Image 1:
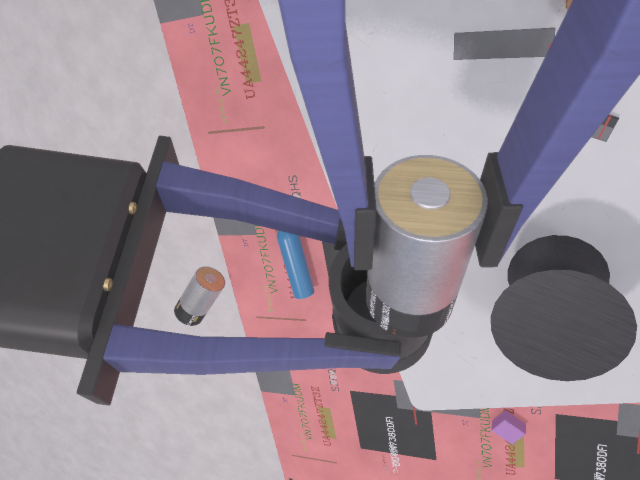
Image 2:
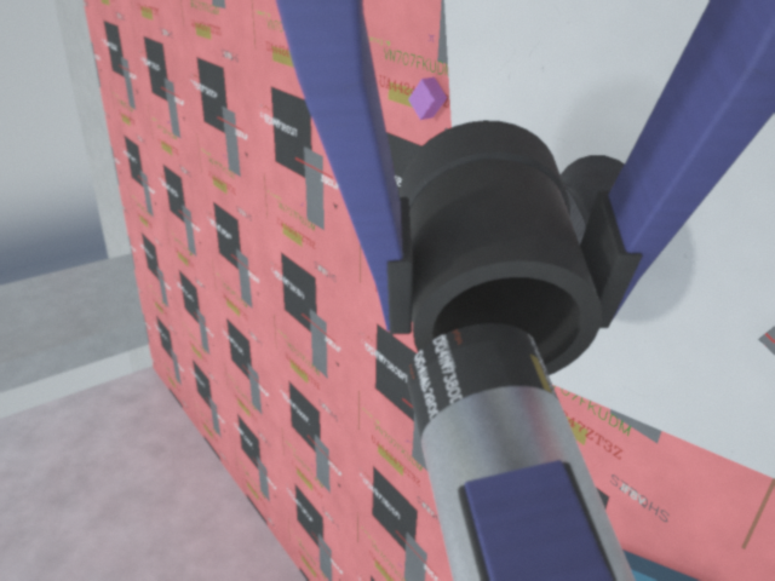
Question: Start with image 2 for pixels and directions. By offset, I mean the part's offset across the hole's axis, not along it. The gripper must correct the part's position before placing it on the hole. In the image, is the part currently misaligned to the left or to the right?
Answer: To the left
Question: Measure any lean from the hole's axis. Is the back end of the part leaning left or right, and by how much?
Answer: Right, 8°
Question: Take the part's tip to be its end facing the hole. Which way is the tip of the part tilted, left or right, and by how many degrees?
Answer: Left, 8 degrees
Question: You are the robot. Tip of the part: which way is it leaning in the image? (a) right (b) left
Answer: b
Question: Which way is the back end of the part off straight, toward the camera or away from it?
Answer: Away from the camera, by 4°.
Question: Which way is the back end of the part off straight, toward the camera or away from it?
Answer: Away from the camera, by 4°.
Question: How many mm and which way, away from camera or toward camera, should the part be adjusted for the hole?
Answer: 8.1 mm toward the camera.
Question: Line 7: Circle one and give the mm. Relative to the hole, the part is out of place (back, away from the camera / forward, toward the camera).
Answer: Back, away from the camera, 8.1 mm
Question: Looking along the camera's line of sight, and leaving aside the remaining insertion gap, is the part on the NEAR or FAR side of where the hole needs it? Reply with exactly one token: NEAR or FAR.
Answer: FAR
